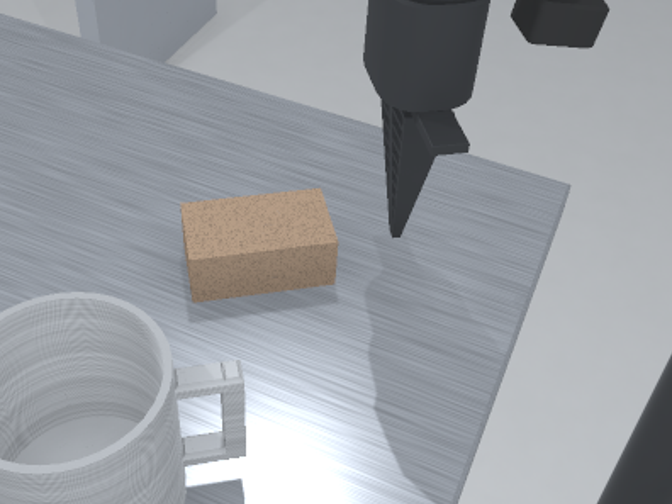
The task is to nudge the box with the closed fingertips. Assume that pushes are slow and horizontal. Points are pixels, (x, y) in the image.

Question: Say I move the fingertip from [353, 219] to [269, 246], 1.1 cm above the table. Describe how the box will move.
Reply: It slides along with almost no turn.
